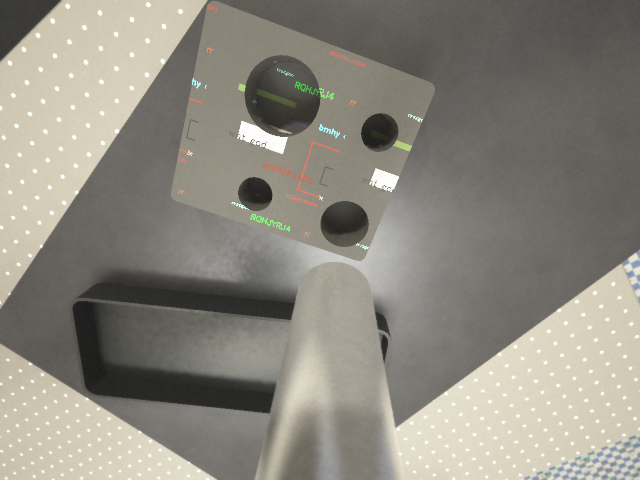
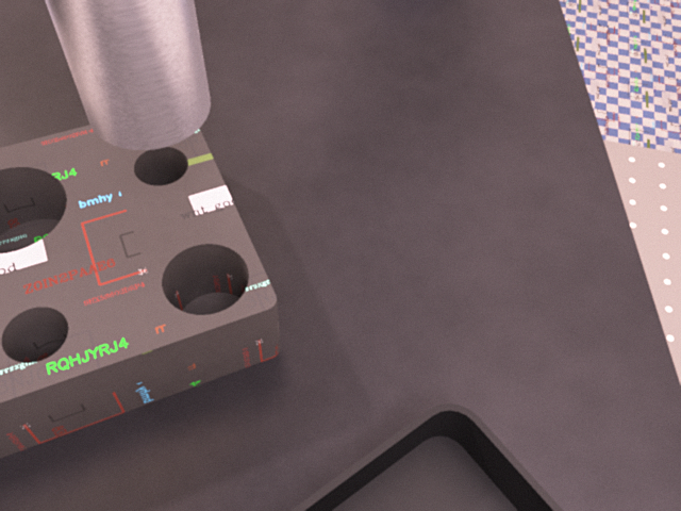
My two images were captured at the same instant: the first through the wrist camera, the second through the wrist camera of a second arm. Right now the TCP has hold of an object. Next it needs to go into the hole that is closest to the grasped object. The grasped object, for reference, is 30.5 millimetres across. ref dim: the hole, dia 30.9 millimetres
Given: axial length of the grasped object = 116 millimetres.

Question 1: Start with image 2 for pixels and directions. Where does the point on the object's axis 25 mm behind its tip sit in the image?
(128, 22)
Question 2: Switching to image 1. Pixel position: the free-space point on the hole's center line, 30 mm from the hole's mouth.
(346, 240)
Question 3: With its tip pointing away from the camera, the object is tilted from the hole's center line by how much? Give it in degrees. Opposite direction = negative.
0
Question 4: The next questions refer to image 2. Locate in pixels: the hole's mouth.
(205, 278)
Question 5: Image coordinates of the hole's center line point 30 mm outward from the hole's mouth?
(194, 225)
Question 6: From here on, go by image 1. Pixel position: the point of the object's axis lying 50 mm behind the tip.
(332, 382)
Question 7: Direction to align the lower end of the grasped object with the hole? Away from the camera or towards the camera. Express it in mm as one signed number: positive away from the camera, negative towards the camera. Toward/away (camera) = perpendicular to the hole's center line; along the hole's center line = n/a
-2.7
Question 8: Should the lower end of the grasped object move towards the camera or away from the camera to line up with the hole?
Towards
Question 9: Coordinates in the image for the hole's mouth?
(344, 224)
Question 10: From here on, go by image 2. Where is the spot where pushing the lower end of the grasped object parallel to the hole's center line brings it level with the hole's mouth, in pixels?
(195, 293)
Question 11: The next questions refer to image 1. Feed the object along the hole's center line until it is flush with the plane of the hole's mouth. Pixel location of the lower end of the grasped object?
(334, 229)
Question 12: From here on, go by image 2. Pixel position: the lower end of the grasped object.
(150, 106)
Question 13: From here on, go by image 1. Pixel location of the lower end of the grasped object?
(334, 295)
